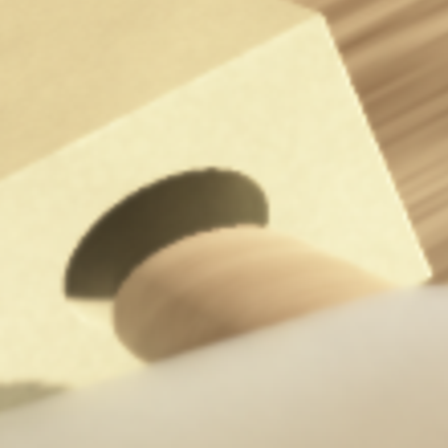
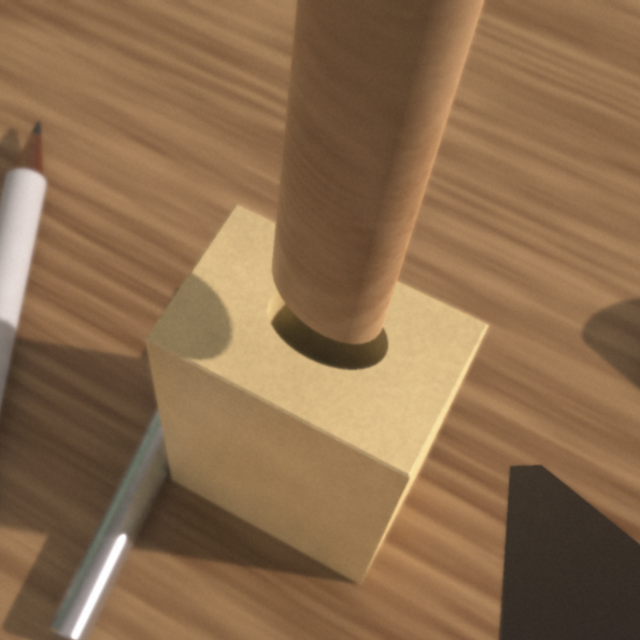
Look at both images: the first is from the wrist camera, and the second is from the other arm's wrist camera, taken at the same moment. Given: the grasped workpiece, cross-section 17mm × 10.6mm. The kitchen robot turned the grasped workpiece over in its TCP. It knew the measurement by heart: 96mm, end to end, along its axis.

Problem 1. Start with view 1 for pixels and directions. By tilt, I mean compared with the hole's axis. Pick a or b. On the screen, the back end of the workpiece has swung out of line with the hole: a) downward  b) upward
b
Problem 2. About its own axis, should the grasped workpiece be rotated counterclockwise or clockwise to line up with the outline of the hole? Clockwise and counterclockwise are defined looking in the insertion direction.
Counterclockwise
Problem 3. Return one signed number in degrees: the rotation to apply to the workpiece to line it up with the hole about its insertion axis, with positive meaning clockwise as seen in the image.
-19
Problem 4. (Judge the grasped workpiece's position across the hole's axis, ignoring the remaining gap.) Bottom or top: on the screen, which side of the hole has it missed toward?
bottom
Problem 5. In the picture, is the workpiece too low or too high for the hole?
It's too low in the picture.
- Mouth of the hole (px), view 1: (168, 248)
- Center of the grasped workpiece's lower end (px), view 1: (223, 299)
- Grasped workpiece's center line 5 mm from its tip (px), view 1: (248, 313)
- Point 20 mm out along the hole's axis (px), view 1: (264, 310)
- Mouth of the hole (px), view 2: (327, 326)
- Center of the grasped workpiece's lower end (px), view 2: (327, 291)
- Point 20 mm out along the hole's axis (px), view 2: (339, 252)
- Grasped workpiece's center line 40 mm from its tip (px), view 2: (369, 77)
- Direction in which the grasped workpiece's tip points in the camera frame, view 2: [0.00, 0.46, 0.89]
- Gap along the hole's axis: 11.7 mm
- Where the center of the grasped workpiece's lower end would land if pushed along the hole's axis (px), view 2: (320, 331)
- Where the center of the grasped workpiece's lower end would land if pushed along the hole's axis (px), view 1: (170, 263)
